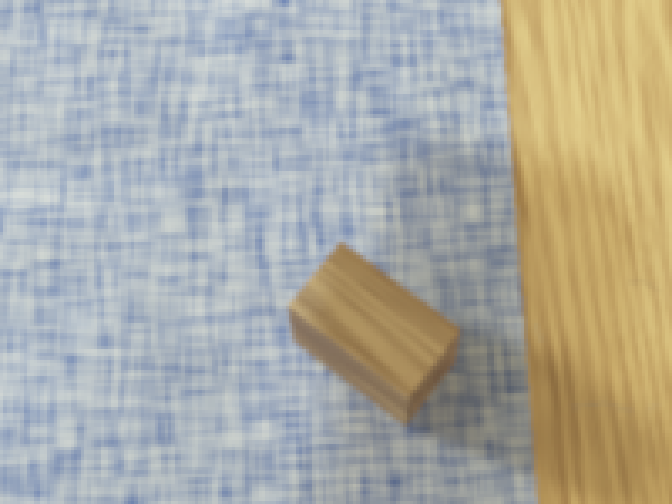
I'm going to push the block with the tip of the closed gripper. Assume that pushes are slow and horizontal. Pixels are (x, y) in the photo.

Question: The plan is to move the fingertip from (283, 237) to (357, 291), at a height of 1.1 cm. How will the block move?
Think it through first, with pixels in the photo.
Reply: In the photo, it goes mostly right.
The center of mass is at (373, 335). Projected to the push's height, it's at (373, 340).
The push's line passes above the center of mass.
Pushing right, above the center of mass, turns it clockwise.
Answer: It slides, and turns clockwise by about 15° (seen from above).
